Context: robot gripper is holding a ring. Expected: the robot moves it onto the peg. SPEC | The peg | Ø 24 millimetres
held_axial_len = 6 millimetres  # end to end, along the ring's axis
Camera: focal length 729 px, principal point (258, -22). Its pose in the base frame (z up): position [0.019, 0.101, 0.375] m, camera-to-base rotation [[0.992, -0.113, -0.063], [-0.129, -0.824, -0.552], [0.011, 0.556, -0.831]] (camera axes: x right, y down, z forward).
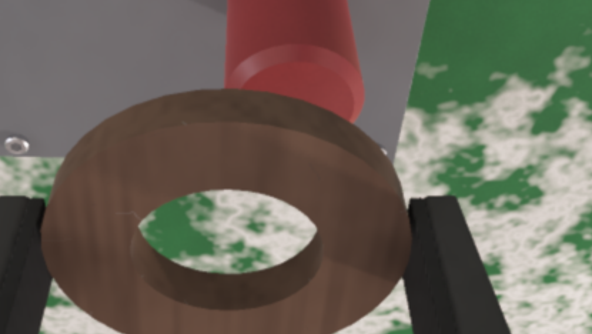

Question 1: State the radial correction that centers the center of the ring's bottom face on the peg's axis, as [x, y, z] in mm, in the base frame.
[10.1, -3.7, 0.0]
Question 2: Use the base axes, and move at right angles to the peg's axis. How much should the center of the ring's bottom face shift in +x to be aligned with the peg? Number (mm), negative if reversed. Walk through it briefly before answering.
Move right ≈ 10.5 mm, along [0.99, -0.11, 0.00]
Move away from the camera ≈ 2.6 mm, along [-0.11, -0.99, 0.00]
x: 10.5 × 0.99 + 2.6 × -0.11 = 10.1 mm
=> +10.1
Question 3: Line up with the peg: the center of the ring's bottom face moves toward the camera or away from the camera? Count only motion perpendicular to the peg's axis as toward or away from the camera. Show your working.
Leading end at (228, 217), peg at (294, 107)
Gap along the axis ≈ 24.1 mm
Pushed straight on, it lands at (231, 97)
Its miss has a component of 11.5 px toward the camera
Scale that way ≈ 4.42 px/mm
Offset = 11.5 / 4.42 = 2.6 mm
=> away
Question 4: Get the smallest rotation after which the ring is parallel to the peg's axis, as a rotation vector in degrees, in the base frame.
[0, 0, 0]
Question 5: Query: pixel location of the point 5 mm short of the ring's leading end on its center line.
(227, 249)
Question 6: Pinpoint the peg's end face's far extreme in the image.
(294, 149)
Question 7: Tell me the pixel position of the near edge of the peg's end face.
(295, 61)
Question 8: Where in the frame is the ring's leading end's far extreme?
(235, 317)
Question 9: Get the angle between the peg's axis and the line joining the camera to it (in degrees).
44°
